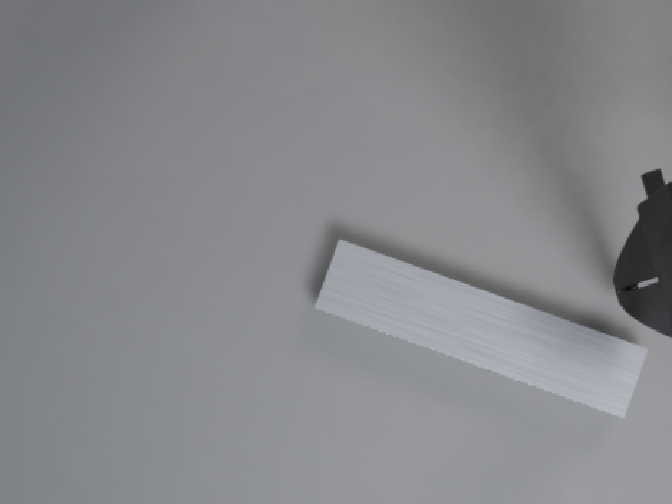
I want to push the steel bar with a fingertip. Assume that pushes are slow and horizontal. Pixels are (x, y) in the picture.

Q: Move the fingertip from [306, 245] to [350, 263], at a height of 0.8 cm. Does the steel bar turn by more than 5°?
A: No
